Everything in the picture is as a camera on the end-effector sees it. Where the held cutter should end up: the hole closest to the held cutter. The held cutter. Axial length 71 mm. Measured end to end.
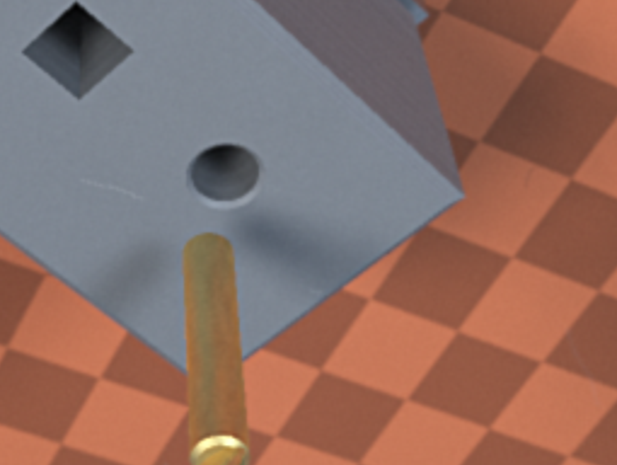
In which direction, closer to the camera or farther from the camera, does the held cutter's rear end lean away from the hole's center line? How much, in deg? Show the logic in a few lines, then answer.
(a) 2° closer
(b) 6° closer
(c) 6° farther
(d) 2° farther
If it were straight, the held cutter would be seen about 37° from end-on
It's seen about 35° from end-on
Its rear end leans 37 - 35 = 2° closer to the camera, so its leading end points farther from the camera
Answer: a
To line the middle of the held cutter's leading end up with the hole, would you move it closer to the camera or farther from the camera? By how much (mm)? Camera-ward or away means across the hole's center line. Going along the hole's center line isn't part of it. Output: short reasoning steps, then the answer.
Leading end at (207, 251), hole at (225, 176)
Gap along the axis ≈ 8.1 mm
Pushed straight in, it lands at (204, 204)
Its miss has a component of 26.1 px farther from the camera
Scale that way ≈ 7.86 px/mm
Offset = 26.1 / 7.86 = 3.3 mm
Answer: Closer, 3.3 mm
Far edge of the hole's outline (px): (227, 204)
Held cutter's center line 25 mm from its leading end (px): (217, 410)
